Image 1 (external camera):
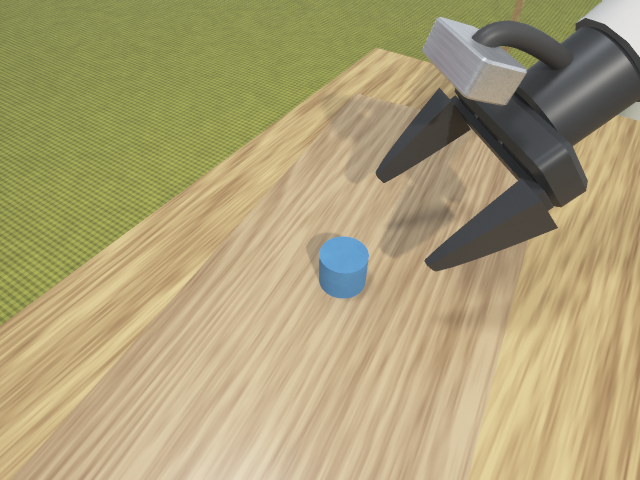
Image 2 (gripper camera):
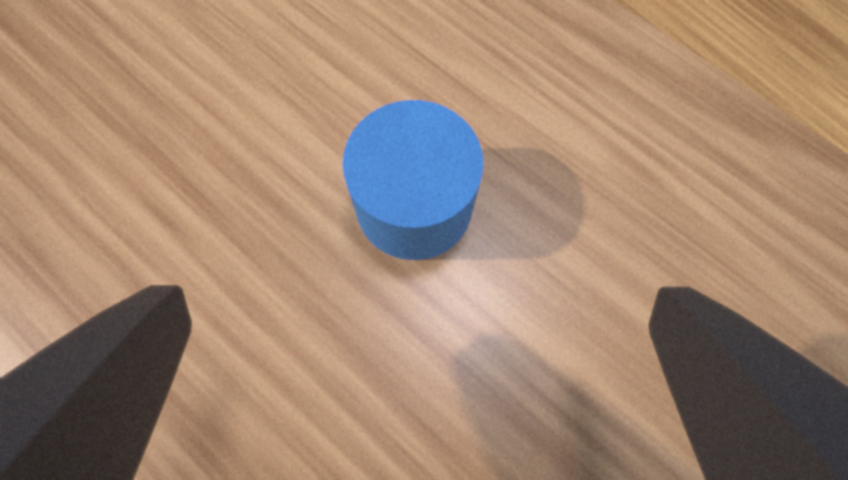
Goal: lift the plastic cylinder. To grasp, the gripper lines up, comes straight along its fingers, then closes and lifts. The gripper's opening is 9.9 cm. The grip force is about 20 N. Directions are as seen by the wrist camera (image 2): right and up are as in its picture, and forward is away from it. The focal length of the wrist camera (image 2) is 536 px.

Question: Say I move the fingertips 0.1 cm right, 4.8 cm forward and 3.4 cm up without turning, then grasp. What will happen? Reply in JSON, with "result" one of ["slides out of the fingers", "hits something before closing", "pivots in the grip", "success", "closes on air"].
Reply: {"result": "success"}
